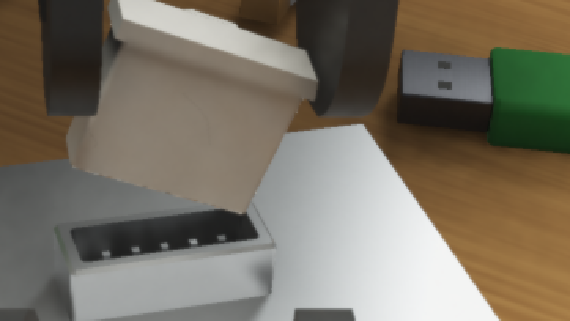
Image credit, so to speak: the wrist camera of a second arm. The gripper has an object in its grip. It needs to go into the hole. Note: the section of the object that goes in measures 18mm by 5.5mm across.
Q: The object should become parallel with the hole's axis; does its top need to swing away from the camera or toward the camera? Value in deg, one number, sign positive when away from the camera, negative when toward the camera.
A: -5

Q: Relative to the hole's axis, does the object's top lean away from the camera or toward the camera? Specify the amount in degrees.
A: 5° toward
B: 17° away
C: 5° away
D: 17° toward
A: C

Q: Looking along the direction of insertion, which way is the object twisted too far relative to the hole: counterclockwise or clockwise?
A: clockwise

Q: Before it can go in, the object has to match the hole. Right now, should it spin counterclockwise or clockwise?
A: counterclockwise

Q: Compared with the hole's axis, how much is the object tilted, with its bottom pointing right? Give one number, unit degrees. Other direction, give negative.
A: -20

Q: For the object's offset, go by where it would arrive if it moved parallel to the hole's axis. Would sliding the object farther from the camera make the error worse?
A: No

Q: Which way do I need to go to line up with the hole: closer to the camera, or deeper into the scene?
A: Deeper into the scene.

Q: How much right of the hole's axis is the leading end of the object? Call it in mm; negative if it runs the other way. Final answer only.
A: -1

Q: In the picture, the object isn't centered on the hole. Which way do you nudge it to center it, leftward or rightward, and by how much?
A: Rightward, 1 mm
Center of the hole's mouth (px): (165,233)
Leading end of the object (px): (155,177)
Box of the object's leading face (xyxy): [64, 137, 245, 216]
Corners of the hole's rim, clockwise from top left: (68,228), (243,205), (260,238), (81,263)
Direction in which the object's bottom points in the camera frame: [-0.40, 0.75, 0.53]
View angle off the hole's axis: 54°
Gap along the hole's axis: 8 mm
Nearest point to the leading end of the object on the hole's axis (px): (167,169)
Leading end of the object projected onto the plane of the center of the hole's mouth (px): (153,241)
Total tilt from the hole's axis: 21°
